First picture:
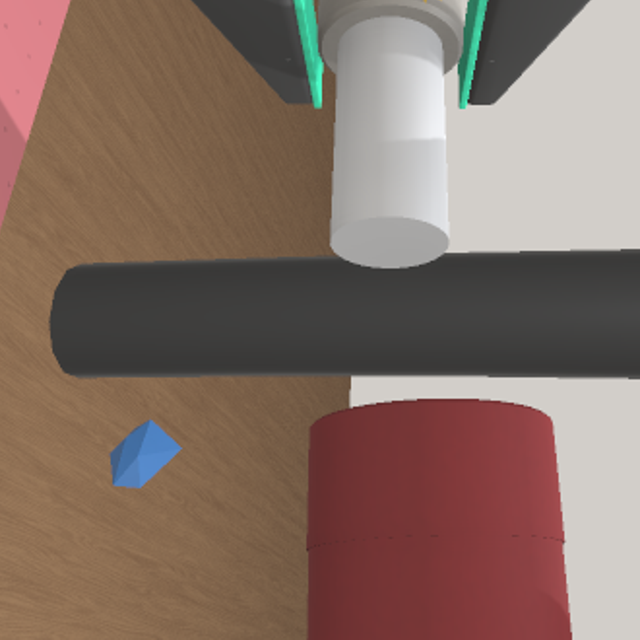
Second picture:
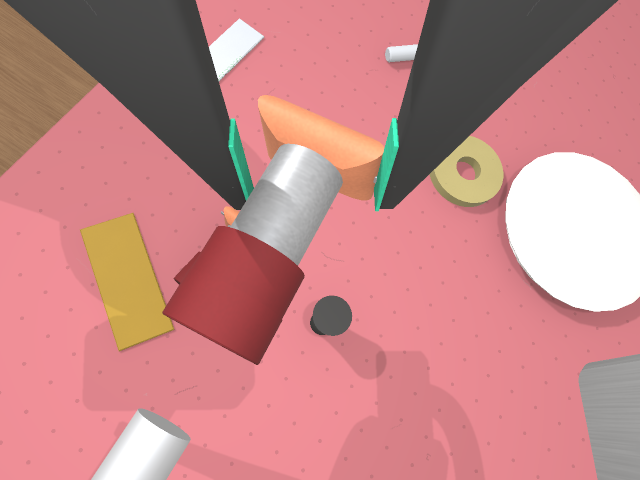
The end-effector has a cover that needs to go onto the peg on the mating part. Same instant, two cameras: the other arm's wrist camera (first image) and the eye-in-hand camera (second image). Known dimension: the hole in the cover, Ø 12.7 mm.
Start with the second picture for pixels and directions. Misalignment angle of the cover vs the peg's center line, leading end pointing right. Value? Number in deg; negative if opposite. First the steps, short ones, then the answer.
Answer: Leading end at [210, 339]
50 mm back along its center line: [319, 150]
If it were straight, that would be at [328, 157]
The difference has a component of 10.5 px left
At about 4.18 px/mm, that's 10.5 / 4.18 = 2.5 mm
Its back end leans asin(2.5 / 50) = 3° that way, so its leading end points right
Answer: 3
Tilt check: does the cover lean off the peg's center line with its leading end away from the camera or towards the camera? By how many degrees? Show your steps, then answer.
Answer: If it were straight, the cover would be seen about 91° from end-on
It's seen about 90° from end-on
Its back end leans 91 - 90 = 1° towards the camera, so its leading end points away from the camera
Answer: away, 1°
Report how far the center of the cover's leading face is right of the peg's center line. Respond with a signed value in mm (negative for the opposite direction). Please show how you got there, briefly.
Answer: Leading end at [210, 339], peg at [164, 424]
Gap along the axis ≈ 18.4 mm
Pushed straight on, it lands at [156, 423]
Its miss has a component of 7.5 px left
Scale that way ≈ 5.07 px/mm
Offset = 7.5 / 5.07 = 1.5 mm
Answer: -1.5
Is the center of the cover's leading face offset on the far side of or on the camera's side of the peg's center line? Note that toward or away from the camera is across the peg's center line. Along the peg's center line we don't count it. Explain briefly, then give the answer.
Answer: The second picture: leading end at [210, 339], peg at [164, 424]
The first picture: leading end at [430, 426], peg at [389, 243]
Let g be the gap along the axis, d the offset away from the second picture's camera, and s the offset to the right in the second picture
s ≈ -1.5 mm
In the second picture it looks 17.6 mm out along the axis: 0.99 g + 0.16 d = 17.6
In the first picture it looks 3.8 mm across the axis (right is positive): -0.97 d - 0.25 s = 3.8
Solving: g = 18.3 mm, d = -3.5 mm
Answer: camera's side
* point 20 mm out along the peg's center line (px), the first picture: [389, 442]
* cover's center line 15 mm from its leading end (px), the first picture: [437, 606]
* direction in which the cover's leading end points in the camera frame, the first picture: [-0.02, -0.89, 0.46]
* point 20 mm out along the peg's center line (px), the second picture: [220, 337]
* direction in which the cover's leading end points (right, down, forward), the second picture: [-0.45, 0.84, -0.30]
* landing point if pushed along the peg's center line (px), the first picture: [426, 246]
